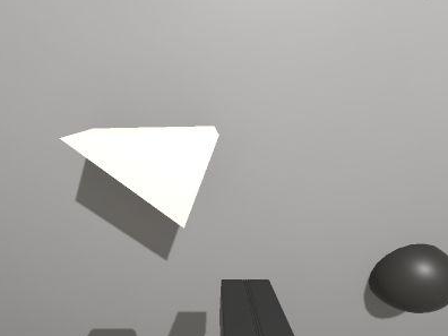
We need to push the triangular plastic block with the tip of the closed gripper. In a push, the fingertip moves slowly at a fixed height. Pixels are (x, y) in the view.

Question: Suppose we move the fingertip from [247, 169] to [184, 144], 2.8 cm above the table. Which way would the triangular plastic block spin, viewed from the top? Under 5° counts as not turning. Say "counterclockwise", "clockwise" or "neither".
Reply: counterclockwise
